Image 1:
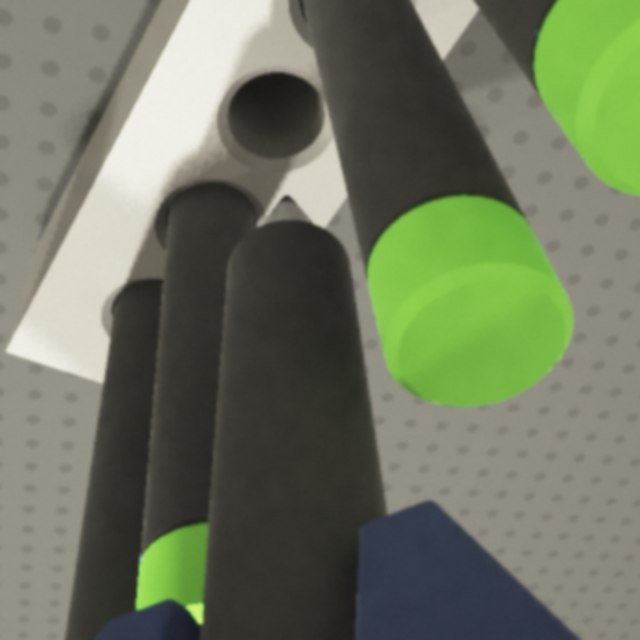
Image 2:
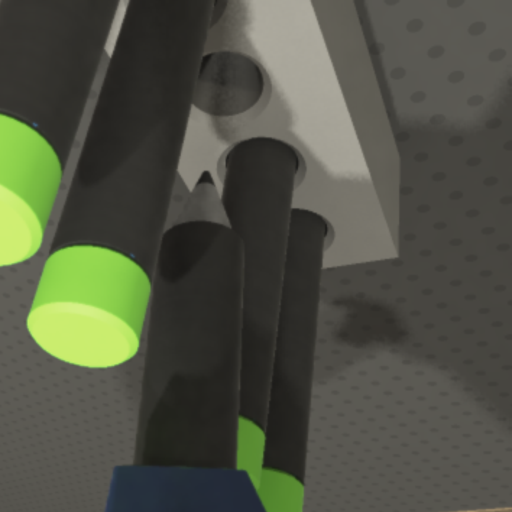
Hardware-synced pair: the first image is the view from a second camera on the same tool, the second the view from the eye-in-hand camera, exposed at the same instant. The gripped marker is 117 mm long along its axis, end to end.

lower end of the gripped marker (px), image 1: [286, 199]
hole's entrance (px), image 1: [277, 121]
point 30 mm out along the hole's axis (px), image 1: [289, 218]
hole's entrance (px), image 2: [222, 91]
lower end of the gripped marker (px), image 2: [206, 173]
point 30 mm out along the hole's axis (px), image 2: [202, 191]
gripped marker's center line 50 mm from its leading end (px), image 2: [190, 389]
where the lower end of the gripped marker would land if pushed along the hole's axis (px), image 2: [222, 91]
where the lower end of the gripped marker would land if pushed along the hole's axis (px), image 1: [277, 121]
